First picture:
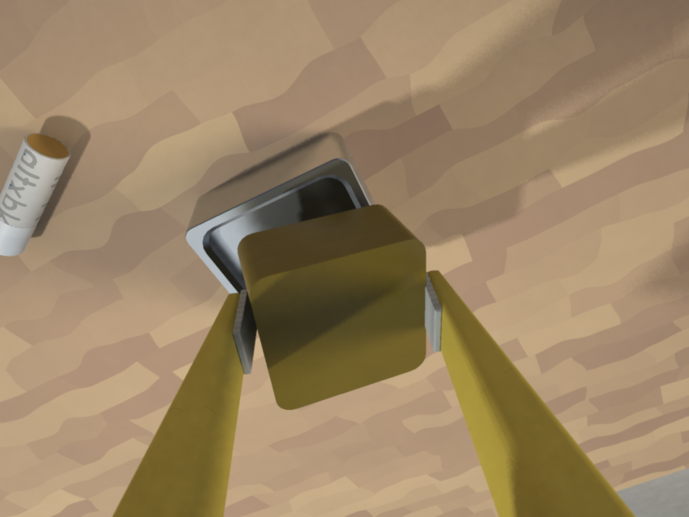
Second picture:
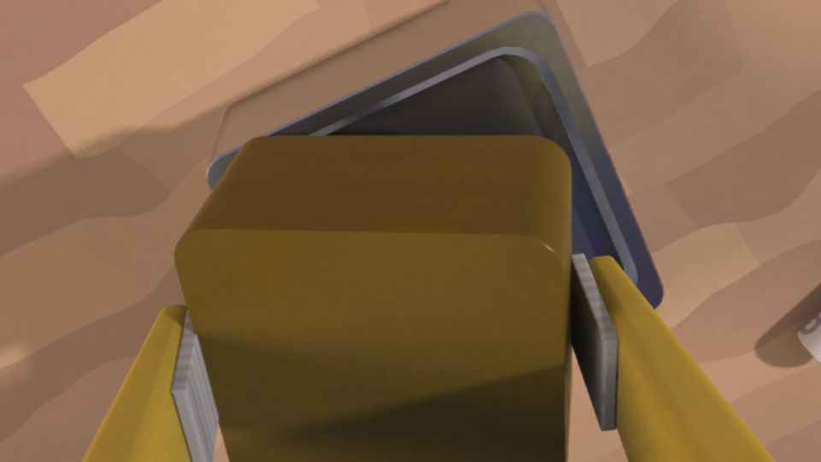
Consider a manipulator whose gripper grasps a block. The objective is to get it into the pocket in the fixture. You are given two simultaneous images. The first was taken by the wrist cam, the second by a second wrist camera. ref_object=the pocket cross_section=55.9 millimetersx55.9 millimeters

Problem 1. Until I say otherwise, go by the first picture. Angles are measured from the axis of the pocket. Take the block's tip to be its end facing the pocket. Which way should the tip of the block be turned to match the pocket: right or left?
Right
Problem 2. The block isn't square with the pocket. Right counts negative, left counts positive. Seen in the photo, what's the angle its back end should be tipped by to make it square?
13°
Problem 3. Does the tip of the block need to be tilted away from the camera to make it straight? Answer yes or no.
no
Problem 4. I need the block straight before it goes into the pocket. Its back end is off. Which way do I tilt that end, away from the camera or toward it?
Away from the camera.
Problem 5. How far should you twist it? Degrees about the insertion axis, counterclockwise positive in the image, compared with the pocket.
+20
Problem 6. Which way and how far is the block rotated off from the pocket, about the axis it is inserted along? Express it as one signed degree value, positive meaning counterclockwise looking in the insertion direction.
-20°
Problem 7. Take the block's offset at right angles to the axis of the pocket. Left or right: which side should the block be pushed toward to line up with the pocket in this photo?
left
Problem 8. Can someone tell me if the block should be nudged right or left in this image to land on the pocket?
It should be nudged left.
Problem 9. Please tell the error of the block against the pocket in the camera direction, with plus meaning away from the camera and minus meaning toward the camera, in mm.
+0.8 mm
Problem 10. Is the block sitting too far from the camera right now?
Yes
